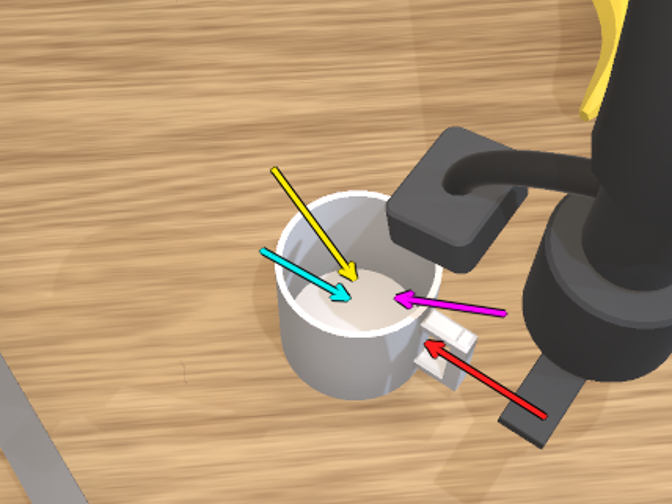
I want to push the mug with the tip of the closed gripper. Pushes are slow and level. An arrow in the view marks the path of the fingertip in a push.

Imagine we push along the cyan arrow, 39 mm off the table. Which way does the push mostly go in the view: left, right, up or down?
right

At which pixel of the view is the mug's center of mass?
(364, 309)

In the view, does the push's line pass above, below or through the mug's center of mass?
Through it

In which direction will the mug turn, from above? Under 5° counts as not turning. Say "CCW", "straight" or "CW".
straight
